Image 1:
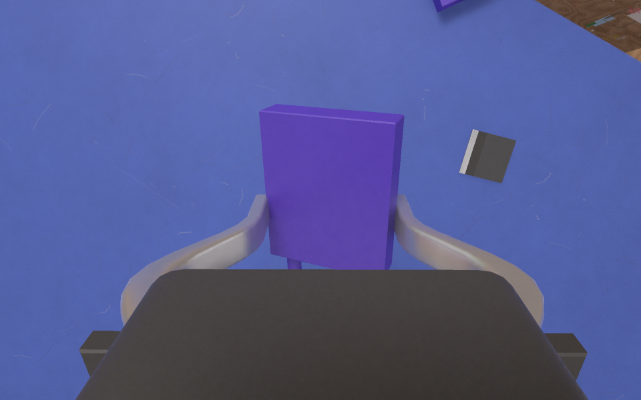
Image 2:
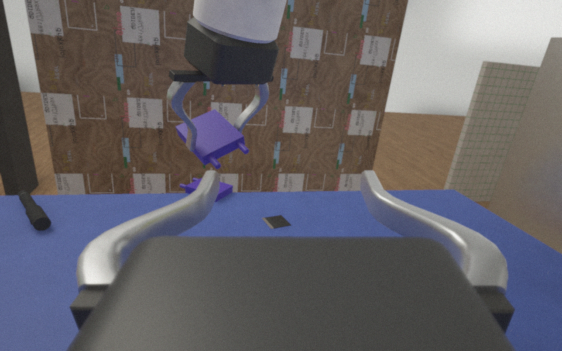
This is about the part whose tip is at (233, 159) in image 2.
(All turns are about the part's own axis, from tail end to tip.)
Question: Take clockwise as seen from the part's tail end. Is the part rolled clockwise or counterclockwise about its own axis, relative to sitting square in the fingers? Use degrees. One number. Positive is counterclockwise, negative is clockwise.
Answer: -22.1
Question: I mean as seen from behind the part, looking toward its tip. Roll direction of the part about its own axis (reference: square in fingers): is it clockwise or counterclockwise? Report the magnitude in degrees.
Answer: clockwise, 22.1°
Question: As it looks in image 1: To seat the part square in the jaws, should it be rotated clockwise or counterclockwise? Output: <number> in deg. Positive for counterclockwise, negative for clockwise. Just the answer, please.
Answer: 22.1
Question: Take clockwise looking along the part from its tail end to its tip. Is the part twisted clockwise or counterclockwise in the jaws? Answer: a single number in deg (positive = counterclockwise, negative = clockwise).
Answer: -22.1
